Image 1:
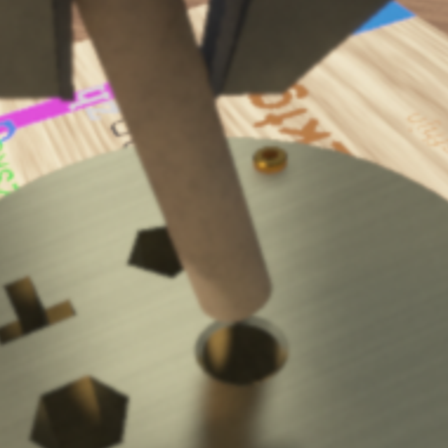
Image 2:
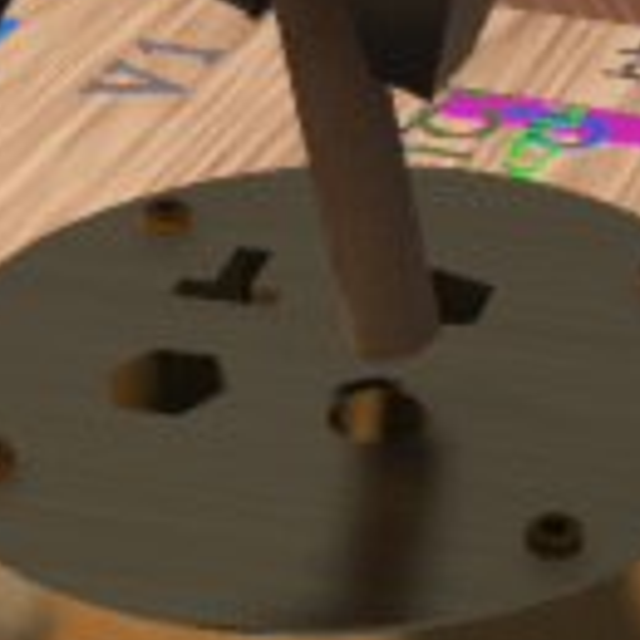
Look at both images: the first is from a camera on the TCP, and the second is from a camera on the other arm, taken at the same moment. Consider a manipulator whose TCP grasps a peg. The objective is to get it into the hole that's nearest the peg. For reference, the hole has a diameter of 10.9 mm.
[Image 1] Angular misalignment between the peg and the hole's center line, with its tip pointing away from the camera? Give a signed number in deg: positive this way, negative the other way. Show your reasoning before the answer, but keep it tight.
If it were straight, the peg would be seen about 44° from end-on
It's seen about 44° from end-on
Its back end leans 44 - 44 = 0°
So: 0
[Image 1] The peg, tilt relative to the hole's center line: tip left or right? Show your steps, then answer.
Tip at [237, 298]
30 mm back along its center line: [172, 119]
If it were straight, that would be at [224, 106]
The difference has a component of 52.6 px left
At about 9.32 px/mm, that's 52.6 / 9.32 = 5.6 mm
Its back end leans asin(5.6 / 30) = 11° that way, so its tip points right
So: Right
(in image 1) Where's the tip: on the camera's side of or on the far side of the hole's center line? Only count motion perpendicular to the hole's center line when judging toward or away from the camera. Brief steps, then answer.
Image 1: tip at [237, 298], hole at [241, 348]
Image 2: tip at [397, 346], hole at [376, 408]
Let g be the gap along the axis, d the offset away from image 1's camera, and s the offset to the right in image 1
s ≈ -0.1 mm
In image 1 it looks 6.8 mm out along the axis: 0.64 g + 0.77 d = 6.8
In image 2 it looks 2.6 mm across the axis (right is positive): 0.7 d + 0.71 s = 2.6
Solving: g = 6.0 mm, d = 3.8 mm
So: Far side
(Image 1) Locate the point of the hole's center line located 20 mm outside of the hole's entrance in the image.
[234, 240]
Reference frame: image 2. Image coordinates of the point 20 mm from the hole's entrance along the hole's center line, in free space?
[367, 246]
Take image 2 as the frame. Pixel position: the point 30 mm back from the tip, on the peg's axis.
[340, 83]
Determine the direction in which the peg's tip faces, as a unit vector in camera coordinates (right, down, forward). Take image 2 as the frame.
[0.15, 0.85, 0.51]
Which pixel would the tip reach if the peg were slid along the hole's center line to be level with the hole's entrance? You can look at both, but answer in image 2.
[399, 394]
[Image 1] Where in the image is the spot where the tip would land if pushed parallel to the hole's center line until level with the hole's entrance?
[239, 328]
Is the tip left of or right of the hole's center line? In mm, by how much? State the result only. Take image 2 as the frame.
Right, 2.6 mm
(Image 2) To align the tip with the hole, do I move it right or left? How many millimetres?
Left, 2.6 mm
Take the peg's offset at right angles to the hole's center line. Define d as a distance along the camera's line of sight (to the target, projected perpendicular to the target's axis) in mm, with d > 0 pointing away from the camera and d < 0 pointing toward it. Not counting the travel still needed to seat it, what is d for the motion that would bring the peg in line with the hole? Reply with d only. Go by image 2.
-2.8
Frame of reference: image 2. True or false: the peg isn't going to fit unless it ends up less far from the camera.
True
